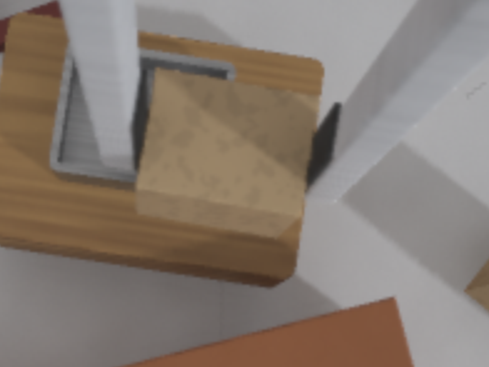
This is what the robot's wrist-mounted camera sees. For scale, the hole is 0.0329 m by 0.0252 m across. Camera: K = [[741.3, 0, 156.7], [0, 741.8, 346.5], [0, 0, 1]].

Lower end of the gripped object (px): [215, 175]
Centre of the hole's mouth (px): [142, 116]
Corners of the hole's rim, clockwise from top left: [75, 46], [228, 70], [210, 186], [57, 162]
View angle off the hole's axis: 19°
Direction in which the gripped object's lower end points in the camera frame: [-0.02, 0.01, 1.00]
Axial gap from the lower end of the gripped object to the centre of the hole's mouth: 7 mm
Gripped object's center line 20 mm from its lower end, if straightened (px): [226, 145]
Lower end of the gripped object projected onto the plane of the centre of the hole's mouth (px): [211, 184]
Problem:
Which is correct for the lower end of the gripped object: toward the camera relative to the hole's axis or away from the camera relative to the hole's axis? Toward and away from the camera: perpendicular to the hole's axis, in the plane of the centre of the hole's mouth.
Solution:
Toward
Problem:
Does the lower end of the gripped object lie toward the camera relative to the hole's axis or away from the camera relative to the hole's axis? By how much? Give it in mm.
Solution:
Toward, 12 mm
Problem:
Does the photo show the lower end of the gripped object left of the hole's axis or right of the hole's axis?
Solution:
Right
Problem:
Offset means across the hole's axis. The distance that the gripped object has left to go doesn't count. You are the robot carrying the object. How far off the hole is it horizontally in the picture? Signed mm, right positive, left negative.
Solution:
+17 mm
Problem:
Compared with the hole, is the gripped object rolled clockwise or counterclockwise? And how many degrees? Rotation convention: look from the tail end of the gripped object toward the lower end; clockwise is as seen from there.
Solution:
Clockwise, 1°
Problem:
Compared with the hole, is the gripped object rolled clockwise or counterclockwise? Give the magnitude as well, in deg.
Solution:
Clockwise, 1°
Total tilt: 1°
